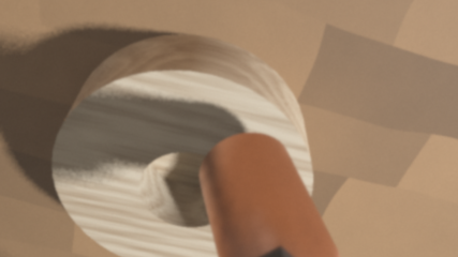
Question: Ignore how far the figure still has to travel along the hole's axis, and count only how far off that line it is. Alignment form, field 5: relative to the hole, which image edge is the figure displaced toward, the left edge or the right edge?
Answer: Right edge
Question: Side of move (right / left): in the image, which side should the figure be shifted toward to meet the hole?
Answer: Left
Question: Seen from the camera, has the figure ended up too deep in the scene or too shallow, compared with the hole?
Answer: Too shallow
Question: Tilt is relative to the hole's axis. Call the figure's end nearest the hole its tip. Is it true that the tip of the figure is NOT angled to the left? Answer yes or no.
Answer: no
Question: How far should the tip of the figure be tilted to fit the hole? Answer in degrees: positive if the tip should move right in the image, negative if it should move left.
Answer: +12°
